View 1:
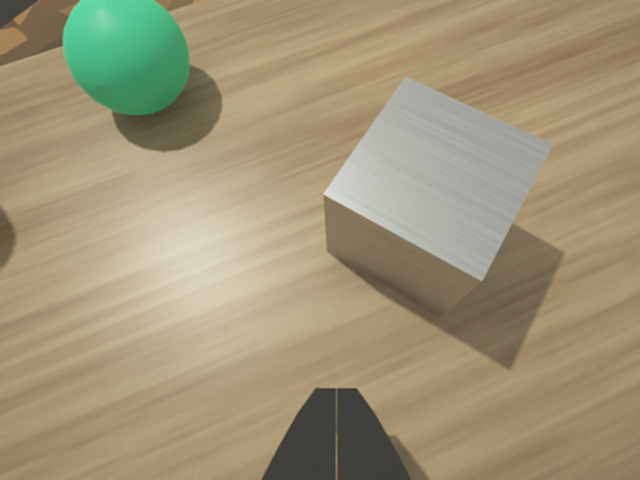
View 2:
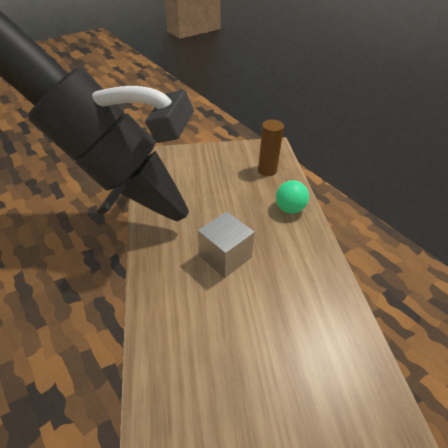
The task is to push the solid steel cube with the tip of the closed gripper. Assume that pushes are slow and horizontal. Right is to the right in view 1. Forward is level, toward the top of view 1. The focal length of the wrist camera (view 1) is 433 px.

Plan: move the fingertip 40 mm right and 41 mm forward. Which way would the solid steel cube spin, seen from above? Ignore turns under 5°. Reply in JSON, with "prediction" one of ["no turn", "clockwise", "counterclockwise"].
{"prediction": "counterclockwise"}

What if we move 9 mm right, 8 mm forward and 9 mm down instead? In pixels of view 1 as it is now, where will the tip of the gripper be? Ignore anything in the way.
[369, 378]

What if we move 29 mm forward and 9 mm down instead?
[334, 300]

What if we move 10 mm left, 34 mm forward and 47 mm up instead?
[275, 195]
